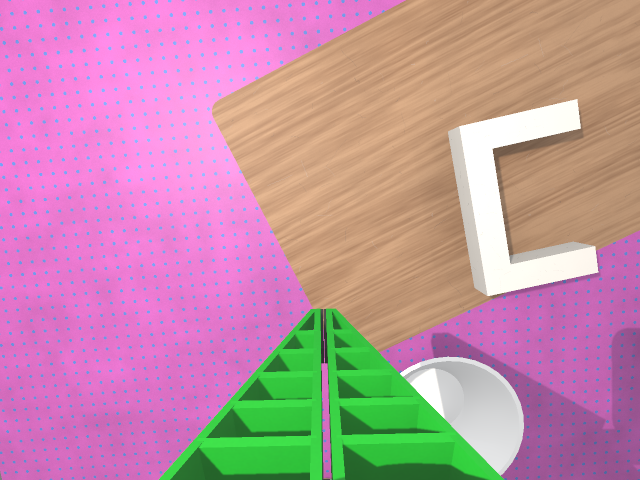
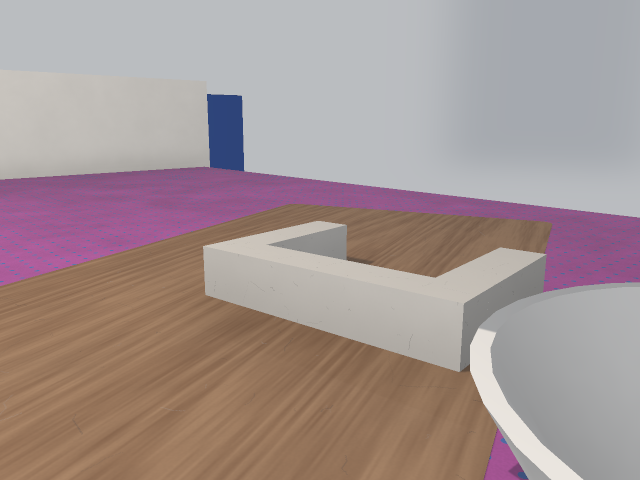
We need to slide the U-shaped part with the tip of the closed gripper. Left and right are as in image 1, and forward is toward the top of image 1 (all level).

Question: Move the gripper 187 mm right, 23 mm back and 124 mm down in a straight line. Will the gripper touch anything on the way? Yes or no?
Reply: No
